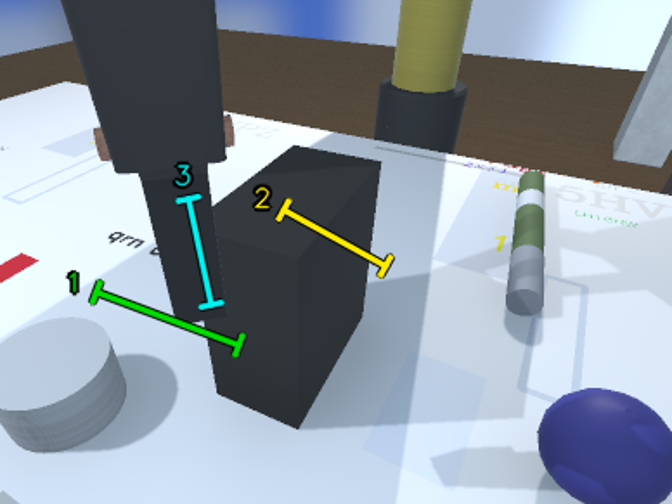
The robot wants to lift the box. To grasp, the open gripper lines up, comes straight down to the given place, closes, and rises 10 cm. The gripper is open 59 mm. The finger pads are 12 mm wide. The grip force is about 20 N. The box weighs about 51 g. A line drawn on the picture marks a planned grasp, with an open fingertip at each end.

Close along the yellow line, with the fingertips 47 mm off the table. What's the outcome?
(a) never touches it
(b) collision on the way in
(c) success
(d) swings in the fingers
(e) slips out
c
